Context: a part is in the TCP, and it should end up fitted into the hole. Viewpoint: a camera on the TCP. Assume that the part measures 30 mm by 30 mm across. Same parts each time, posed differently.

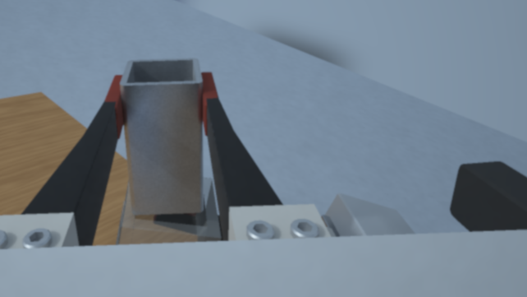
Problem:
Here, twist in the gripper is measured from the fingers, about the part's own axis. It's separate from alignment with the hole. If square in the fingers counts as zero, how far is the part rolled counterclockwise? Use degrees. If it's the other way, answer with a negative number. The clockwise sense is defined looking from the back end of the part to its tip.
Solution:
0
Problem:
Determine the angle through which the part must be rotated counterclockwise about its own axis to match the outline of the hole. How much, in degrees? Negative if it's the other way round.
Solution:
0
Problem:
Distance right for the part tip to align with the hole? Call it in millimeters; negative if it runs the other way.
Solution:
2.2
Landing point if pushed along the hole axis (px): x=166, y=200

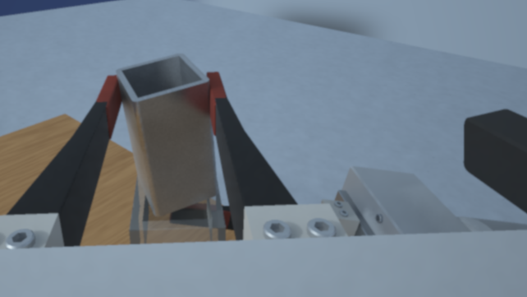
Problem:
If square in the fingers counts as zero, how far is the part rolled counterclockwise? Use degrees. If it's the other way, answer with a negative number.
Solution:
20
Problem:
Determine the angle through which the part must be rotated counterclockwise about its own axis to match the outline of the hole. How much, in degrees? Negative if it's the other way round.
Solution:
-19
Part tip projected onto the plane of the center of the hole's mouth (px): x=177, y=201

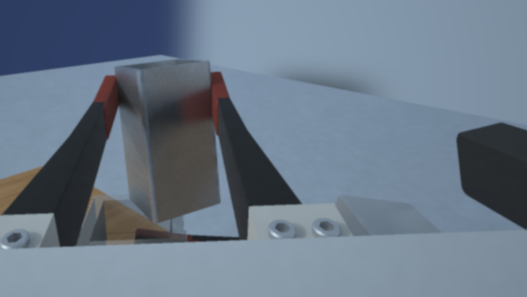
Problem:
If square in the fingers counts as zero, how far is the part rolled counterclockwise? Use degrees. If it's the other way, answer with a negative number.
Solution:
26
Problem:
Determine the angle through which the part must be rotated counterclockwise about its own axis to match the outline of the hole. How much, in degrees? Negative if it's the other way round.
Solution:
-26
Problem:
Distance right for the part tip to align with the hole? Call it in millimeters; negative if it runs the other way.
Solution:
-16.9
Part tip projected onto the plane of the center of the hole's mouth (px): x=174, y=214

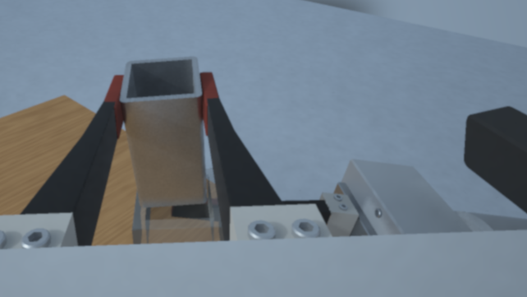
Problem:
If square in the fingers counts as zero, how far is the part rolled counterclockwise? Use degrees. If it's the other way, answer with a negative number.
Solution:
0
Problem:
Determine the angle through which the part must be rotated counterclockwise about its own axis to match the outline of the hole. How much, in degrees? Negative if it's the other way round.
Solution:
0
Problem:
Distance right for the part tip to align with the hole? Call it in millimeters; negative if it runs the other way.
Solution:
2.5
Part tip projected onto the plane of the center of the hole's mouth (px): x=173, y=195
